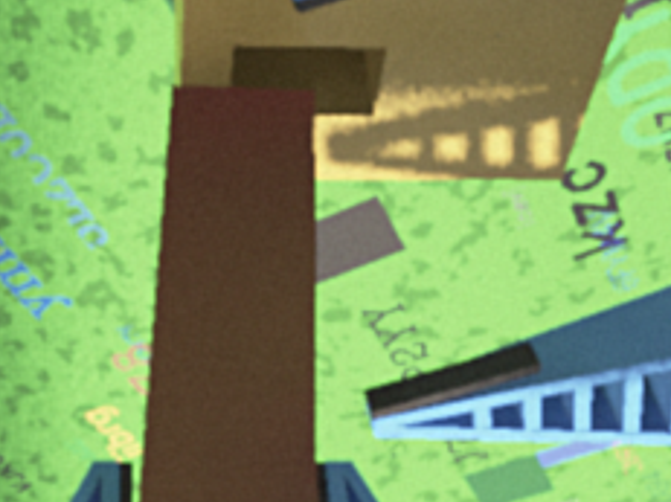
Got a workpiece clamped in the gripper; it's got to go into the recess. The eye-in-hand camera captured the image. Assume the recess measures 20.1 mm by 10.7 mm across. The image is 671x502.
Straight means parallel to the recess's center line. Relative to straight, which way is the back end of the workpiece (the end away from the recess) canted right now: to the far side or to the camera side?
Far side
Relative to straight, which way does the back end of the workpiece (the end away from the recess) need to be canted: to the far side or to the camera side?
Camera side
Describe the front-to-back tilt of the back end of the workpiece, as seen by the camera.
Leaning away from the camera
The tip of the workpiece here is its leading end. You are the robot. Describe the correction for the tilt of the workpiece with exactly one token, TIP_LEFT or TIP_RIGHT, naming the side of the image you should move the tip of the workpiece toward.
TIP_LEFT
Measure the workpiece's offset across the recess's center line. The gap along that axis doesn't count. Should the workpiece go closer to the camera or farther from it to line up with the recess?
Closer
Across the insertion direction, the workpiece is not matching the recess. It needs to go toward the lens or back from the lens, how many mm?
Toward the lens, 1.7 mm.
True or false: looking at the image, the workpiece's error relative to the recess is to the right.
False
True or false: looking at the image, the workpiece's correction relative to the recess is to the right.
True
